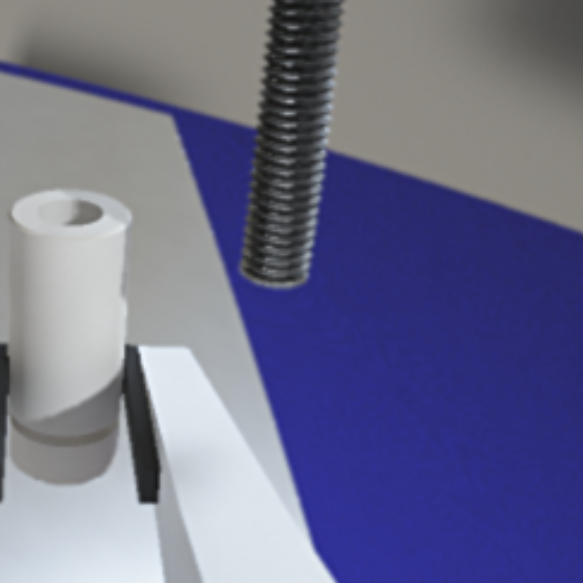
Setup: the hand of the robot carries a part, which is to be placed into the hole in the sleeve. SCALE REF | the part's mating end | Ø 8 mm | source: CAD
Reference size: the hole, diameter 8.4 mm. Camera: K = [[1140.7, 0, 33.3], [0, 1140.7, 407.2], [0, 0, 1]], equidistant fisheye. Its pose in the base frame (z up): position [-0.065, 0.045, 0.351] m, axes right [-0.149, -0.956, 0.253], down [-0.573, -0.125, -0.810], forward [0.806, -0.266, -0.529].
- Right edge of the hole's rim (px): (103, 214)
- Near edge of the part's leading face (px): (275, 288)
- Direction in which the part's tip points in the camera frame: [-0.03, 0.85, 0.53]
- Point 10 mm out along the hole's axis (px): (72, 136)
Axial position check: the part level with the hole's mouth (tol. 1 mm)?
Yes
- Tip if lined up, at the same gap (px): (70, 207)
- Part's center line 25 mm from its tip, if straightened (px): (297, 59)
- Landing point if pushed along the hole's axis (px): (272, 279)
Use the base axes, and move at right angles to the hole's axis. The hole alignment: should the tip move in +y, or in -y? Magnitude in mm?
+y, 18.7 mm
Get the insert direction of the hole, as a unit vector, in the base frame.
[-0.03, -0.24, -0.97]
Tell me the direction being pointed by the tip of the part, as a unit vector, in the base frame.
[-0.06, -0.22, -0.97]
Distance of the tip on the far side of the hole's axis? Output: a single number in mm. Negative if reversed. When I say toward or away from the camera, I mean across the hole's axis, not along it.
-14.6
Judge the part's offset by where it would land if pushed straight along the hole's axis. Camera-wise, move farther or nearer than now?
Farther
